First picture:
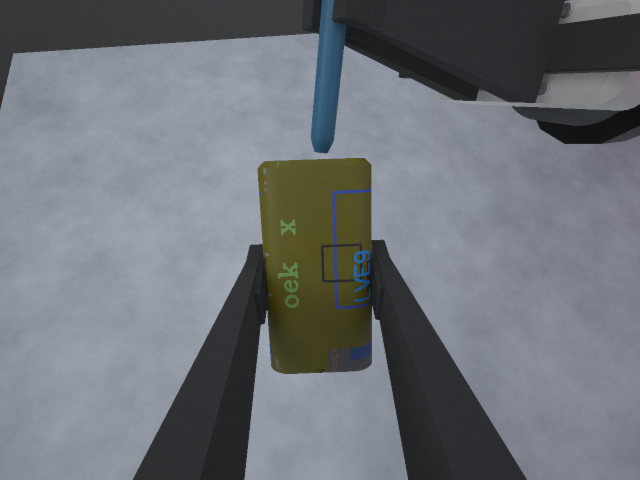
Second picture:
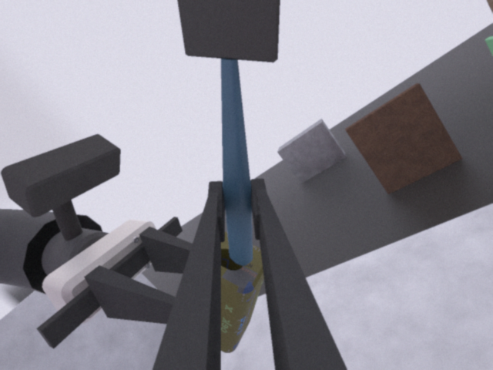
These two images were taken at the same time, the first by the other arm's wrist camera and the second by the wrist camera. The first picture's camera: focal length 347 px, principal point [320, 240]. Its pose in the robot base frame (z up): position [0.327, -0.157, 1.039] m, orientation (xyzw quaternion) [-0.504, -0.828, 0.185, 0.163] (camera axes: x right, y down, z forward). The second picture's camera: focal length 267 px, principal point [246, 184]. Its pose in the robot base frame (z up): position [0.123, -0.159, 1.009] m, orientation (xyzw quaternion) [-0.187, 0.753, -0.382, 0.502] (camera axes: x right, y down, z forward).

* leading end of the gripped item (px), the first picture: [320, 151]
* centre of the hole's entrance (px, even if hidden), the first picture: [322, 160]
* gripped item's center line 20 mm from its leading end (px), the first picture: [327, 85]
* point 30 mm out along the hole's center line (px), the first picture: [318, 55]
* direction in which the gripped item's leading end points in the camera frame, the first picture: [-0.10, 0.93, 0.34]
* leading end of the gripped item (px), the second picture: [241, 261]
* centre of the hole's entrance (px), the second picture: [228, 259]
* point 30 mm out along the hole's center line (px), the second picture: [237, 216]
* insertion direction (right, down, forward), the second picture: [-0.16, 0.82, 0.55]
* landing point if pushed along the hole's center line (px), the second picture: [240, 264]
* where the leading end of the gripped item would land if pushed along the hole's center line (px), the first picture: [321, 160]
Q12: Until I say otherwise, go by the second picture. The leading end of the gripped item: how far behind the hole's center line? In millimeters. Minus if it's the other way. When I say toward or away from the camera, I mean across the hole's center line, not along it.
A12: -2.1
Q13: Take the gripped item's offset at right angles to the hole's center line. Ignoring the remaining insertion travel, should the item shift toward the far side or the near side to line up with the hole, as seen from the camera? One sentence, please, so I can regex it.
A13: It should shift toward the far side.
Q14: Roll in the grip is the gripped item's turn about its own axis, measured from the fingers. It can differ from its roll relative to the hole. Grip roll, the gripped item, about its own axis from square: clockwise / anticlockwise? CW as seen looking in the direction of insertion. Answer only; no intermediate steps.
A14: clockwise
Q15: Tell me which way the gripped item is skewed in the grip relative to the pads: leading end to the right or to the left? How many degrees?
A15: 0 deg
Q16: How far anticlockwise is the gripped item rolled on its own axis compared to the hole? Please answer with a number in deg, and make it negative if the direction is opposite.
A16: +2
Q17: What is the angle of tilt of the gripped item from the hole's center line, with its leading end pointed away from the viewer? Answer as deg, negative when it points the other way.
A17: +4
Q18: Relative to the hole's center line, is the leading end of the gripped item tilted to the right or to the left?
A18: right
